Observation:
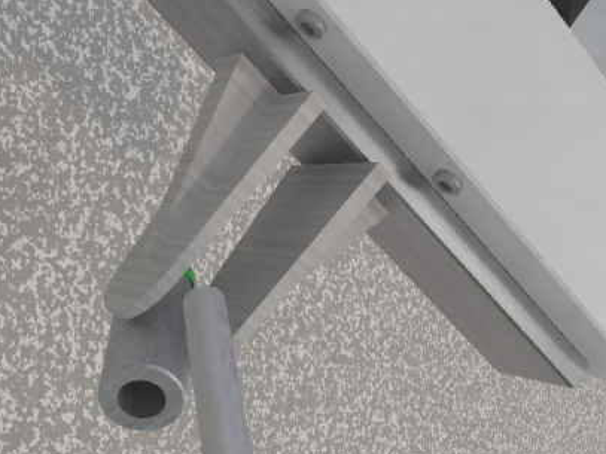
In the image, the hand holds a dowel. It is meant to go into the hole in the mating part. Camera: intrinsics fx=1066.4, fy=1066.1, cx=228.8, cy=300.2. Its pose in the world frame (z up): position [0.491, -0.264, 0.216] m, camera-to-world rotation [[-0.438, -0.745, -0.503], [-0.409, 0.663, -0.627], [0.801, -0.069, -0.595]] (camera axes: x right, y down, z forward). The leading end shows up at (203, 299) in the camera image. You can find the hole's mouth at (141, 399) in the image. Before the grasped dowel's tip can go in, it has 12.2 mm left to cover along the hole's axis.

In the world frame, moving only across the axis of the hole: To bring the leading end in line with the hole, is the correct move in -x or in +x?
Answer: -x
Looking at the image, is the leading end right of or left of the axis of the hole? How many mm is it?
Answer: right, 7 mm
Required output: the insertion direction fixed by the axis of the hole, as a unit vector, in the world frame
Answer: [0.00, -0.90, -0.43]
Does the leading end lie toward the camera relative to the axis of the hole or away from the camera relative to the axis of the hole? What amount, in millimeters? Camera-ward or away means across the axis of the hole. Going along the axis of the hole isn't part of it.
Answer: toward, 27 mm
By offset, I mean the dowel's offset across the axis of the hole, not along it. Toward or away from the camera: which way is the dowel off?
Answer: Toward the camera
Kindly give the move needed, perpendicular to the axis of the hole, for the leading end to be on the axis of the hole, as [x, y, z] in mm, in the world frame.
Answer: [-19.0, 8.7, -18.1]
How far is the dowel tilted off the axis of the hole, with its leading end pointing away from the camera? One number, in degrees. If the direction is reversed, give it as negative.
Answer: -3
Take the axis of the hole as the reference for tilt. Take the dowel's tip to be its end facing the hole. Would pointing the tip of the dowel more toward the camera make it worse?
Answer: Yes
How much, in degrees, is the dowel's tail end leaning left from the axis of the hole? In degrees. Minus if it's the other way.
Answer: -8
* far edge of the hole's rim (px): (139, 418)
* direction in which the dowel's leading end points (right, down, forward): [-0.11, -0.62, 0.78]
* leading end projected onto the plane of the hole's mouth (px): (207, 246)
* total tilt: 8°
